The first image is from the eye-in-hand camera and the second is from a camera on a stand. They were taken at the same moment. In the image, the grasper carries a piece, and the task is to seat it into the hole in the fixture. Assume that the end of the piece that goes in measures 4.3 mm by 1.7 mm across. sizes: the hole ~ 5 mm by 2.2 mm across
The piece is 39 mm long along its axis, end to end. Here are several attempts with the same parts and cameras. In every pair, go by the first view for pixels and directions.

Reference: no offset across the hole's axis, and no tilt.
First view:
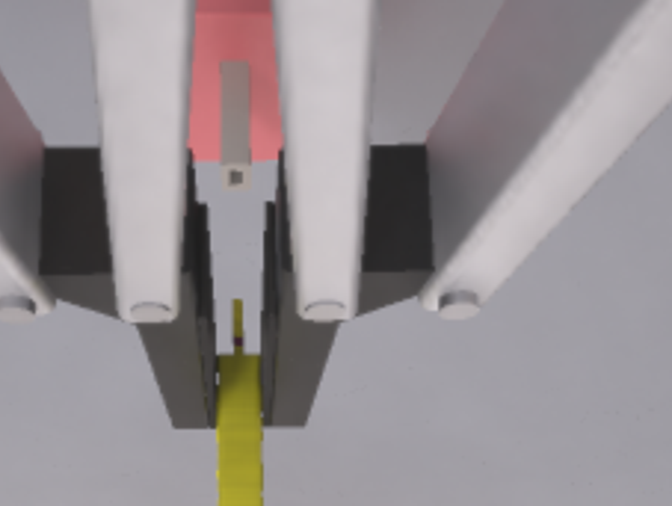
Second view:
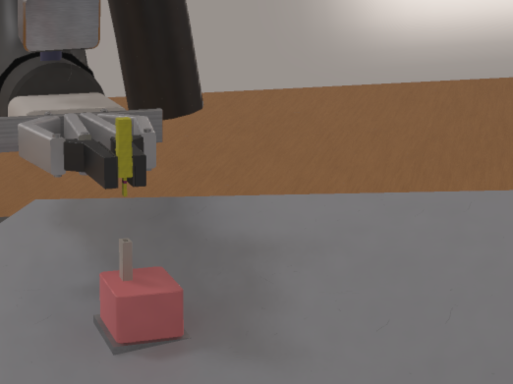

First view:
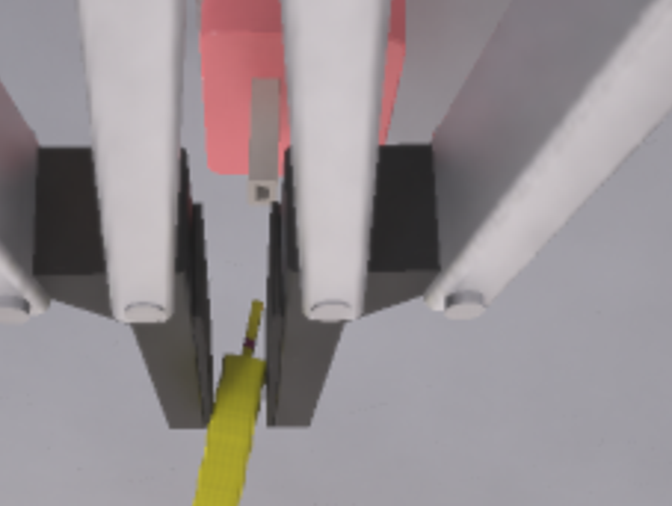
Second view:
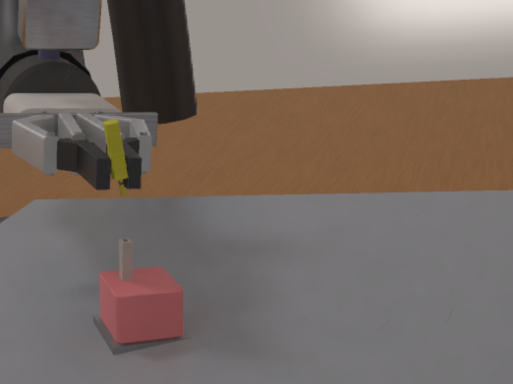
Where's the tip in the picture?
(258, 304)
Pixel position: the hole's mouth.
(262, 193)
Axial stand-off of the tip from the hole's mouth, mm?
22.1 mm

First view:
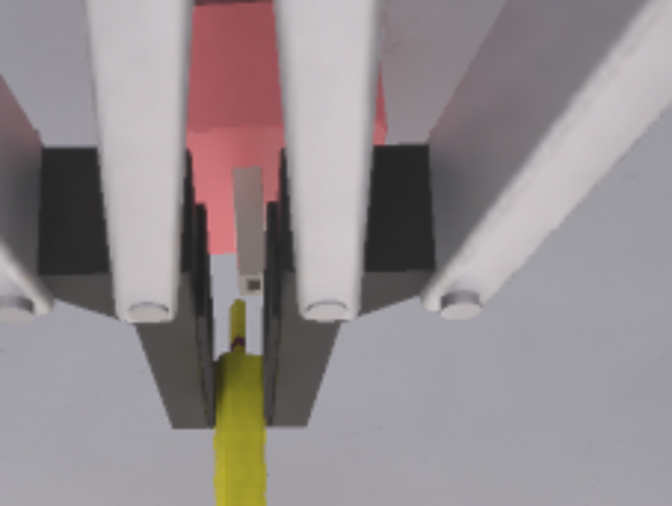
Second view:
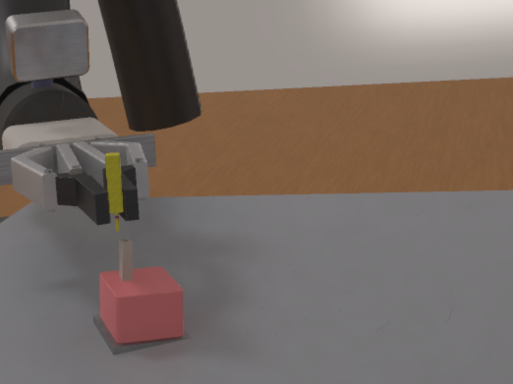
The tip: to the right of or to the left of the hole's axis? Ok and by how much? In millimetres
3.0 mm left
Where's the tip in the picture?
(237, 303)
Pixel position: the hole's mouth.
(254, 285)
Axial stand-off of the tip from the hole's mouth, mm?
4.7 mm

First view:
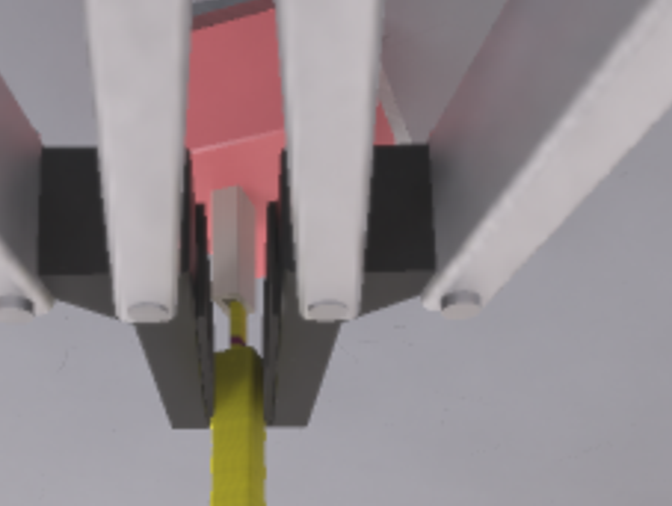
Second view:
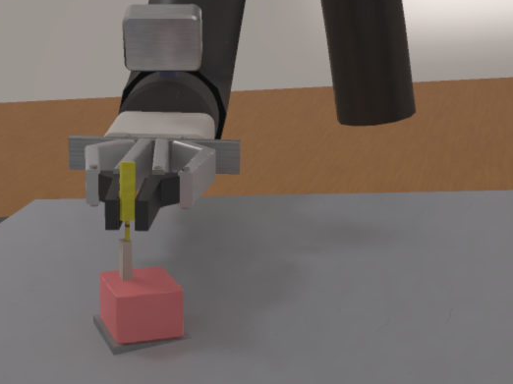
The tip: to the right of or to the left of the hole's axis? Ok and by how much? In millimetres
1.0 mm right
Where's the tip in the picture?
(239, 308)
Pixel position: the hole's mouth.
(233, 305)
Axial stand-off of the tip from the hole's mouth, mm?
0.4 mm
